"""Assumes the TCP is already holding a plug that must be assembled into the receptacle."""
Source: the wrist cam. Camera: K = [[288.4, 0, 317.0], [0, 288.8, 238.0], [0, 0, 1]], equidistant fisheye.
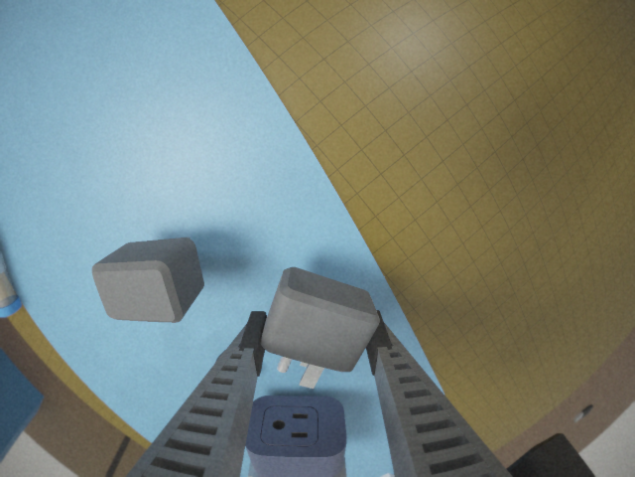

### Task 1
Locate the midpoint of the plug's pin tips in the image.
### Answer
(294, 373)
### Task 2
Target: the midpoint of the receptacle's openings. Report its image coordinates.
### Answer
(290, 425)
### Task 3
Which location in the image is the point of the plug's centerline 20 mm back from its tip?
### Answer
(310, 339)
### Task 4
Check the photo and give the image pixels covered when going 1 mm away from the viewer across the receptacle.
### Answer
1.5
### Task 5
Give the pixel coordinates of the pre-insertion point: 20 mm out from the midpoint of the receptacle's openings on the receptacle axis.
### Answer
(287, 402)
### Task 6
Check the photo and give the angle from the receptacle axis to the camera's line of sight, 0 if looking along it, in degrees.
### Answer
34.5
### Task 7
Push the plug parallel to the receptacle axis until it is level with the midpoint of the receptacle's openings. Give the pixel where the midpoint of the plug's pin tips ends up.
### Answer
(299, 425)
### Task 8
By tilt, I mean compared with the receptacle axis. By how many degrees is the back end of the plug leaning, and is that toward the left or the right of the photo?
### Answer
20.9°, toward the right.
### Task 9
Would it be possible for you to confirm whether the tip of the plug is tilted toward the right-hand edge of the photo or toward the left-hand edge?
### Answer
It is tilted toward the left-hand edge.
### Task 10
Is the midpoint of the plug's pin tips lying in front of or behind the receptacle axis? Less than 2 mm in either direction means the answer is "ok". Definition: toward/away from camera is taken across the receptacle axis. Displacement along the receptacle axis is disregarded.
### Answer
ok
